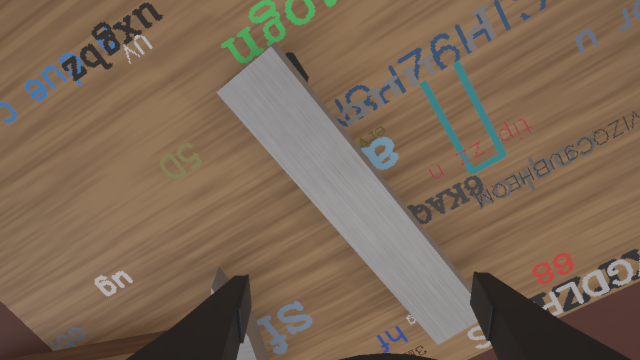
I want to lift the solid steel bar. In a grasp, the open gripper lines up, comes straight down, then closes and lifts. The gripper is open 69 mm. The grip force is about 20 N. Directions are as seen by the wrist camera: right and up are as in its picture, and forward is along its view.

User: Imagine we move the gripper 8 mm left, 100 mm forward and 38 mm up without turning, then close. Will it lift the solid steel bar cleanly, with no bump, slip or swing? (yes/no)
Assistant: no

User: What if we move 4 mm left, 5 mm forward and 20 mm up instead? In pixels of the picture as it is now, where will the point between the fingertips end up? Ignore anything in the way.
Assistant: (346, 223)

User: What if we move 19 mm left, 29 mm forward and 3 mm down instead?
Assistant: (303, 279)
